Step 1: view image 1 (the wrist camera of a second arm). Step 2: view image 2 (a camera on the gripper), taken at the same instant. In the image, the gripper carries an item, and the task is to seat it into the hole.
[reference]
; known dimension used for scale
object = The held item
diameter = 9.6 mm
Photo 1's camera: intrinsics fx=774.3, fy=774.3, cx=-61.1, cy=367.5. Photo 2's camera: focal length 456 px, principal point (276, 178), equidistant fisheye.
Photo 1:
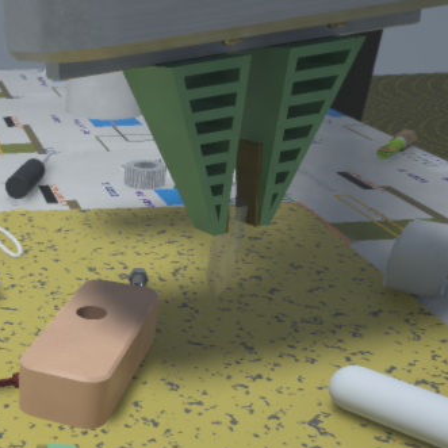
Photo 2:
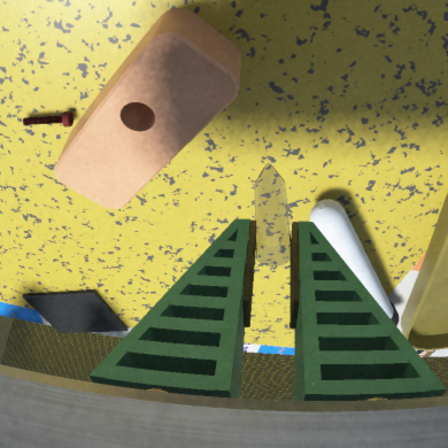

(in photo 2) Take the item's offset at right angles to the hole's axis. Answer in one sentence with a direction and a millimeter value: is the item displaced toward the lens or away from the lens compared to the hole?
It is displaced 7 mm away from the lens.

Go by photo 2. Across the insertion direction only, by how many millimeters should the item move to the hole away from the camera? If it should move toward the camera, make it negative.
-7 mm

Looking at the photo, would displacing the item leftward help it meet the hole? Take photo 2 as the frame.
Yes

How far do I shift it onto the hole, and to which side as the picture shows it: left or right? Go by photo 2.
43 mm to the left
